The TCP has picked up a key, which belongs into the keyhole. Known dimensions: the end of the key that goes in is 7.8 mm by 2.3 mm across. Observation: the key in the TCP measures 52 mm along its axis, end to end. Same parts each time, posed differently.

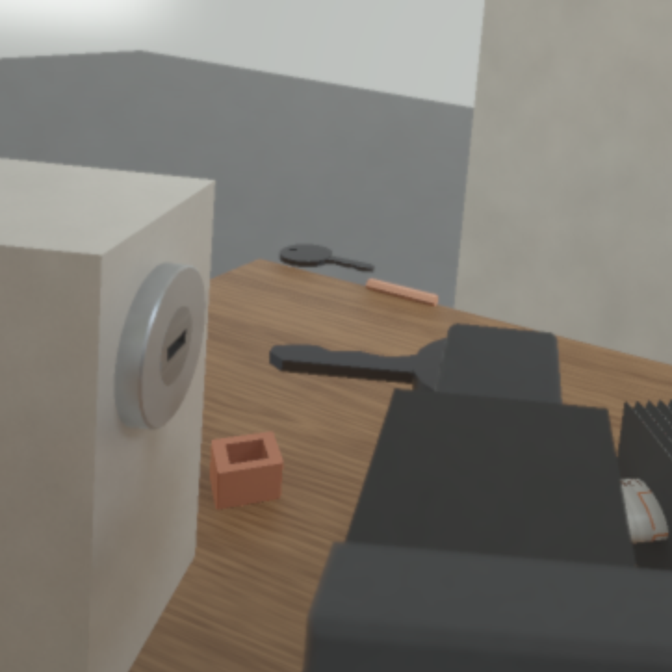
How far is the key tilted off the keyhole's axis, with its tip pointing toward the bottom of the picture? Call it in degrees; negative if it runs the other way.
0
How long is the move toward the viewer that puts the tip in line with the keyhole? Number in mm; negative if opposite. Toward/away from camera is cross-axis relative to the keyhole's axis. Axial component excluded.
0.0
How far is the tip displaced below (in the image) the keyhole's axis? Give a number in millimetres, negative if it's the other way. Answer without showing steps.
0.0
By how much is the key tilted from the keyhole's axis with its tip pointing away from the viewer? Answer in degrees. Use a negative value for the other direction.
0
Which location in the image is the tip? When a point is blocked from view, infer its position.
[271, 354]

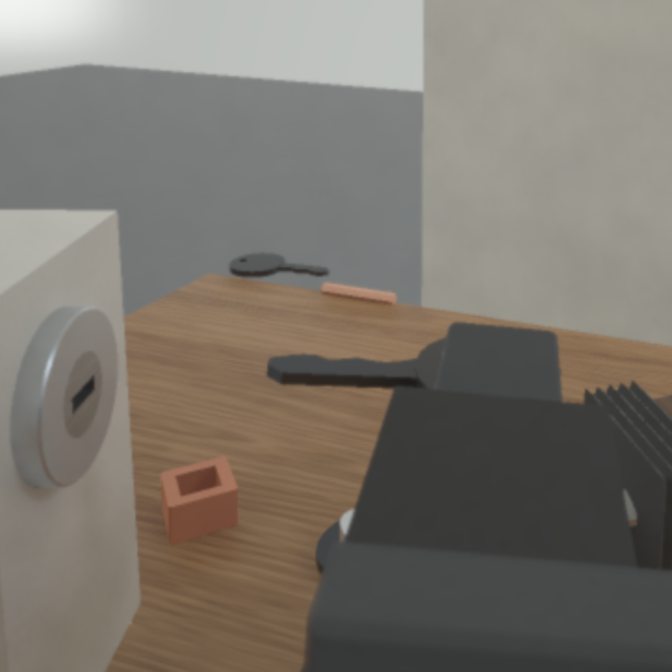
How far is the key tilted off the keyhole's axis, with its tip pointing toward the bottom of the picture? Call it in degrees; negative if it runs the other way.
-3
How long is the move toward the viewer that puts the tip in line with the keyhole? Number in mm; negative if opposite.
4.4
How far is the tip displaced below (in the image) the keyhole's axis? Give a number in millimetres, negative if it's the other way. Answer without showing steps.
-4.1
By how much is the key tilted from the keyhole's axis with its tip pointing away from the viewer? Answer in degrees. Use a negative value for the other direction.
-3
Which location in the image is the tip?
[268, 366]

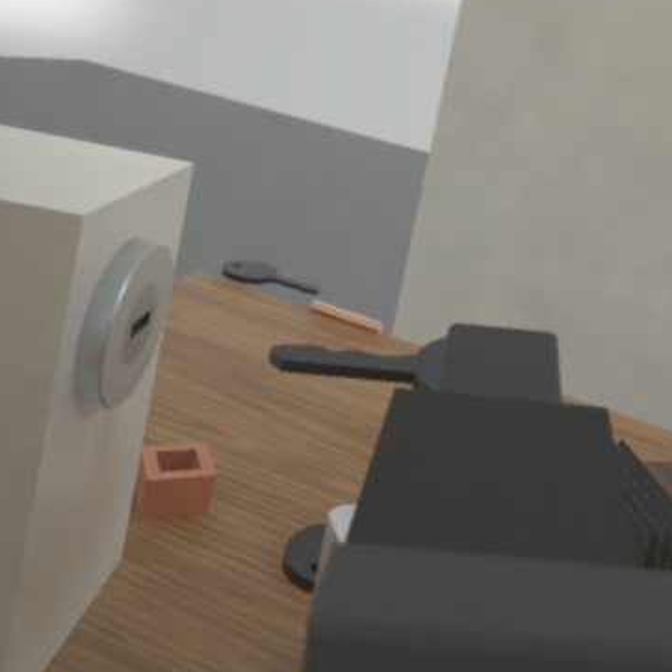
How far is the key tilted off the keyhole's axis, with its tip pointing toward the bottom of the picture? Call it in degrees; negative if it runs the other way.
5
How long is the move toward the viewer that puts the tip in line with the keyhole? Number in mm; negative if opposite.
4.6
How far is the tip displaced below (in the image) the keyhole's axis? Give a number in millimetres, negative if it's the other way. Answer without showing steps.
1.1
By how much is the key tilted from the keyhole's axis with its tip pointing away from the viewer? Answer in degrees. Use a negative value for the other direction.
4
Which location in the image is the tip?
[271, 354]

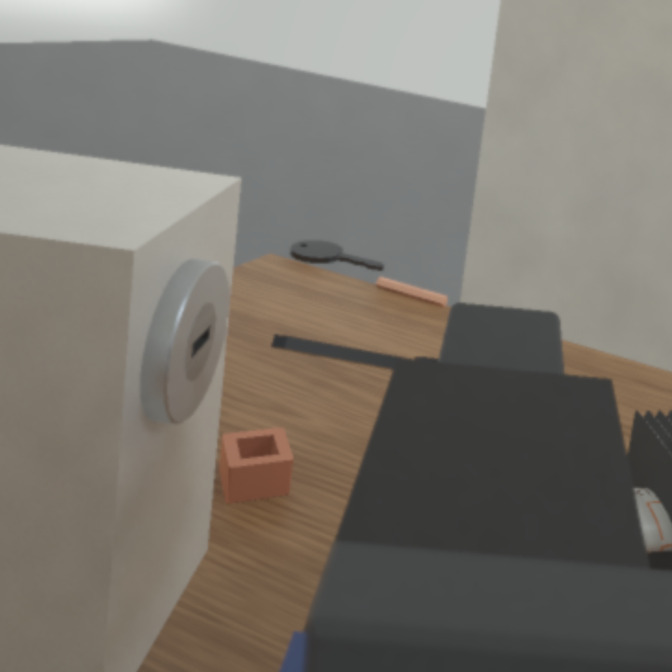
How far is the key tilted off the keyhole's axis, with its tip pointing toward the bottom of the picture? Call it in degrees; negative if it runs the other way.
-3
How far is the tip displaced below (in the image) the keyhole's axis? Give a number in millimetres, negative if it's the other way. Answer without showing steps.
-1.7
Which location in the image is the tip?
[273, 341]

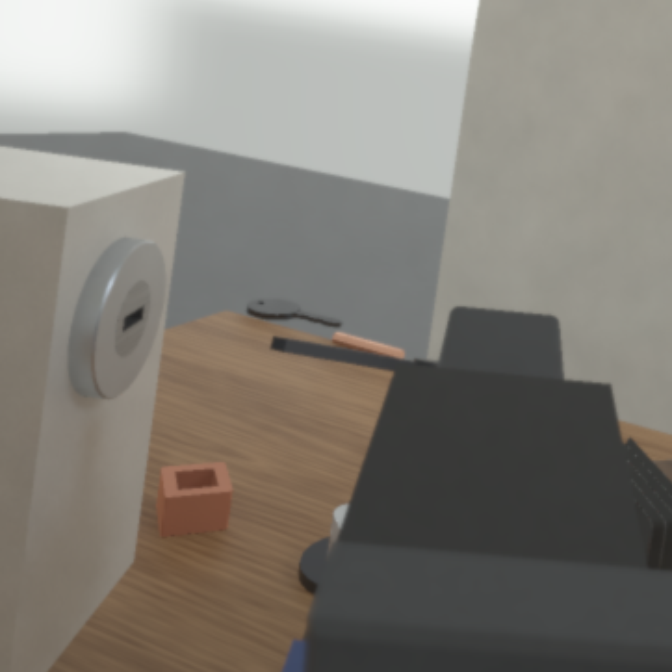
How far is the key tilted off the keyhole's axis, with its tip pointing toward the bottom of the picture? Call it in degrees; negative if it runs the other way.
-2
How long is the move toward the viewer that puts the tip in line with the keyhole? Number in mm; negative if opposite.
-3.5
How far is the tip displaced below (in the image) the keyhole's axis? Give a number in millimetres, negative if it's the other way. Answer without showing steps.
1.0
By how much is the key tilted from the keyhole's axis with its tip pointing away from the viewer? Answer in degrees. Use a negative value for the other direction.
-1
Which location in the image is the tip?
[272, 342]

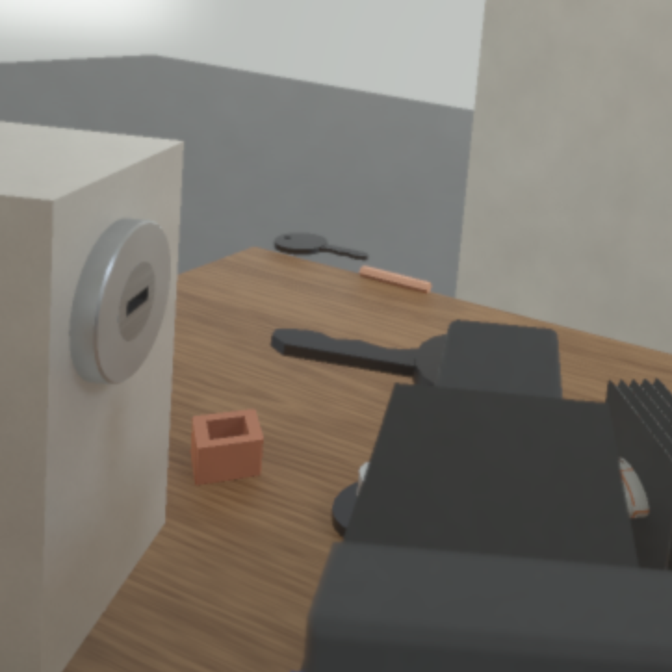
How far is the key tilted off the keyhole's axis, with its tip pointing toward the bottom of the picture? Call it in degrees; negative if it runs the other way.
-4
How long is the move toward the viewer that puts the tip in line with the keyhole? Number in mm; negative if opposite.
1.7
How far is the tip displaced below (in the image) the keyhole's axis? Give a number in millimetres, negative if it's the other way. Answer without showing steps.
3.8
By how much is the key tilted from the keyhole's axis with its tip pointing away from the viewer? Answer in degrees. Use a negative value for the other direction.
-3
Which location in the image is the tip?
[272, 337]
